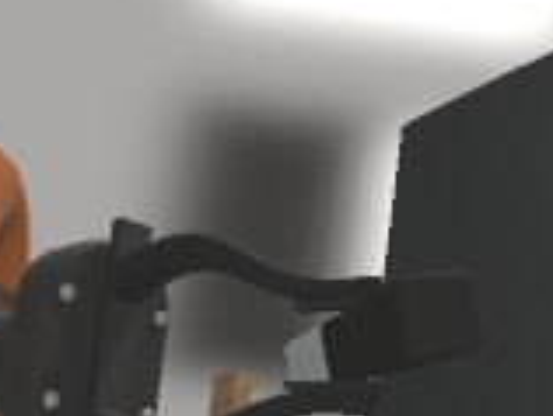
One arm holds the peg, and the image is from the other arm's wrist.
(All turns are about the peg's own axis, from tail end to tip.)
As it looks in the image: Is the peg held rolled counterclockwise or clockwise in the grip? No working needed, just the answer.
Counterclockwise
